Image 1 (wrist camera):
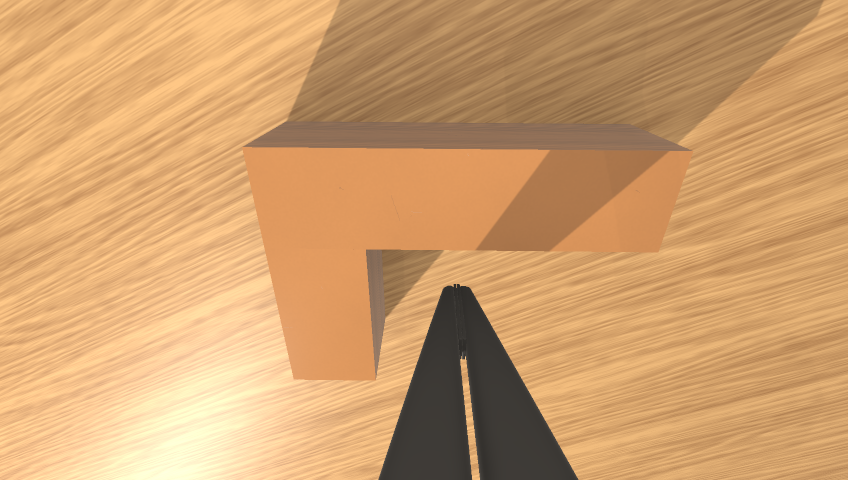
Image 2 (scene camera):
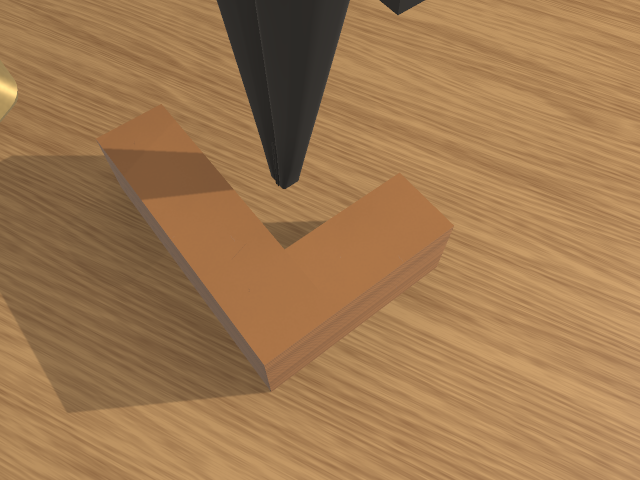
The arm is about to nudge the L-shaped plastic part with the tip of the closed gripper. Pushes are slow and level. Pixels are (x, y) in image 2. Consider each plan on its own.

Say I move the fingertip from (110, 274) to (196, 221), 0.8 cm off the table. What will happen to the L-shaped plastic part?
It slides, and turns clockwise by about 15° (seen from above).

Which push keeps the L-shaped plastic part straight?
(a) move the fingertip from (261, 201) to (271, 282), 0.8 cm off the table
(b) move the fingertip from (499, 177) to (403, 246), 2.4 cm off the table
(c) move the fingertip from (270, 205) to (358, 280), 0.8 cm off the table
(a)

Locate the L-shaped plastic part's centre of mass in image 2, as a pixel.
(262, 246)

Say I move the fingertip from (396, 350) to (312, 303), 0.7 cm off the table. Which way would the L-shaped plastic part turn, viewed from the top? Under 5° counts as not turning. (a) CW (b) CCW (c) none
c

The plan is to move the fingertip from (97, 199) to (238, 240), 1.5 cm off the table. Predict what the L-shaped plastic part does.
It slides, and turns clockwise by about 10° (seen from above).

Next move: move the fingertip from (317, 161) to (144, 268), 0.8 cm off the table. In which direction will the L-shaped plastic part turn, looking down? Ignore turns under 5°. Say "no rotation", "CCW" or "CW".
CCW

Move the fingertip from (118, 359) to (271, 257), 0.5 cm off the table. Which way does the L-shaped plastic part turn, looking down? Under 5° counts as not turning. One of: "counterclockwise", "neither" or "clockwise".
neither

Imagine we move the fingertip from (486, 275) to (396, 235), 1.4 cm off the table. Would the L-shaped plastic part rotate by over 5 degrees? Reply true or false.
true

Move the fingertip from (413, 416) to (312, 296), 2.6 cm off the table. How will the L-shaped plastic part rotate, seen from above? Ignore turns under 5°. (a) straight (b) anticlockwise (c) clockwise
a

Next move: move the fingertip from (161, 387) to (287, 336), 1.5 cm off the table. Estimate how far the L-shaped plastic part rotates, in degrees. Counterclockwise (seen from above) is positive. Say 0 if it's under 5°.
14

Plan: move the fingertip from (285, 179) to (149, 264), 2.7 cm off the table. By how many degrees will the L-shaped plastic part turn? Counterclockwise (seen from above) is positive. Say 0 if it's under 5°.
25

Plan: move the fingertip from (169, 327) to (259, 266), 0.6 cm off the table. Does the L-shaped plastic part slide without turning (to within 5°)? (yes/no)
yes

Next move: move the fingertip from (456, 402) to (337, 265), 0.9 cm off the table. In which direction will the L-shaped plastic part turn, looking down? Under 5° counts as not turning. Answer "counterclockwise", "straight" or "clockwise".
counterclockwise

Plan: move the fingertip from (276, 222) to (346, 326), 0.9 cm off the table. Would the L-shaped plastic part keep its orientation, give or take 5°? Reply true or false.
false
